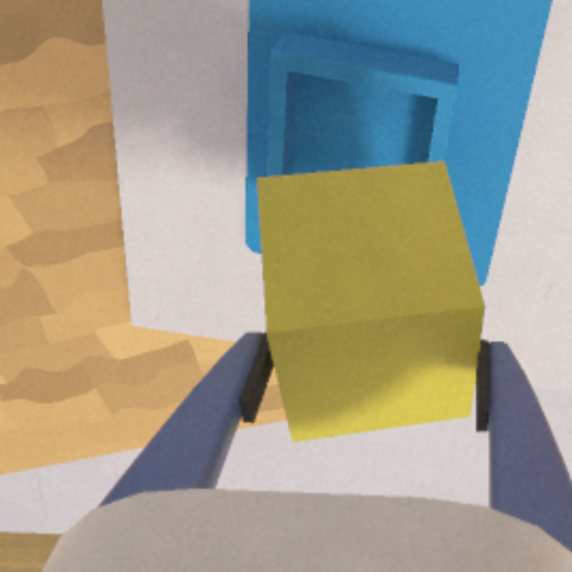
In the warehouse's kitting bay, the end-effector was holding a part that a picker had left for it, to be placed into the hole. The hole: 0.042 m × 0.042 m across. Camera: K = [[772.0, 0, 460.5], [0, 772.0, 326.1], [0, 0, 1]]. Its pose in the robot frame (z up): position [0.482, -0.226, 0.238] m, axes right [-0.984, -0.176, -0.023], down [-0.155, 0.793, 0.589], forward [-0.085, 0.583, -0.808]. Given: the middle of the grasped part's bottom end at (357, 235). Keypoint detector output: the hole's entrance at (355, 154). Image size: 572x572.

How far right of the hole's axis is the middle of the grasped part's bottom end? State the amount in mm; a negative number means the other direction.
+6.2

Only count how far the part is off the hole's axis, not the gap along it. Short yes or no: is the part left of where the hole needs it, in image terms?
No

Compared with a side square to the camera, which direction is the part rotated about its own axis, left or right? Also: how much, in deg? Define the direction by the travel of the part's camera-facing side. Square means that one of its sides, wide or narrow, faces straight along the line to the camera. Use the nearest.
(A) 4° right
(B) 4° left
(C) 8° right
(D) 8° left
A

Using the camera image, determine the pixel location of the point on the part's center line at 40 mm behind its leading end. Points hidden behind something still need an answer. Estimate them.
(379, 369)

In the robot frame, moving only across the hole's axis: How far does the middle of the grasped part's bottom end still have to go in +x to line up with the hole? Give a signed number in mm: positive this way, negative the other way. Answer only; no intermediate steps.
+6.4

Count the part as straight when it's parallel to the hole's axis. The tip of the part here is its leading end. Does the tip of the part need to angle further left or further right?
Further right

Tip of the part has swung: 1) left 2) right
1

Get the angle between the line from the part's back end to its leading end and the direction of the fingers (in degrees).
21°

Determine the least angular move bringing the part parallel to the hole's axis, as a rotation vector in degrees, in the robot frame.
[14, 16, 0]

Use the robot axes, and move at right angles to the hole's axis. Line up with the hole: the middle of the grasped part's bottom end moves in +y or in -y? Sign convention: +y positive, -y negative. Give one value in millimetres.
+0.7

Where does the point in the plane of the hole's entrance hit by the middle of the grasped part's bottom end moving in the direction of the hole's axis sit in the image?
(378, 156)

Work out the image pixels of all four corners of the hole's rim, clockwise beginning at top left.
(287, 70), (438, 98), (416, 229), (280, 206)

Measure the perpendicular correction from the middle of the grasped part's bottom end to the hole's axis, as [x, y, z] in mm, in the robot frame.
[6.4, 0.7, 0.0]

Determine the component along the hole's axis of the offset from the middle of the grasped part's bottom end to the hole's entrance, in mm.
46.5 mm

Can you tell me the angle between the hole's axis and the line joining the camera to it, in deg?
25°

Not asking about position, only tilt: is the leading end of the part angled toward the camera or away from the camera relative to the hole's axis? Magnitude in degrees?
Toward, 12°

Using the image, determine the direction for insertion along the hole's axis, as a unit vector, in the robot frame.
[0.00, 0.00, -1.00]

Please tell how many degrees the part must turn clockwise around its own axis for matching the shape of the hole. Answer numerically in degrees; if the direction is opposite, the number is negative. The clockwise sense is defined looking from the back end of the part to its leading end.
+8

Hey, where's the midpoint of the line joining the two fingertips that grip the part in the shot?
(377, 345)
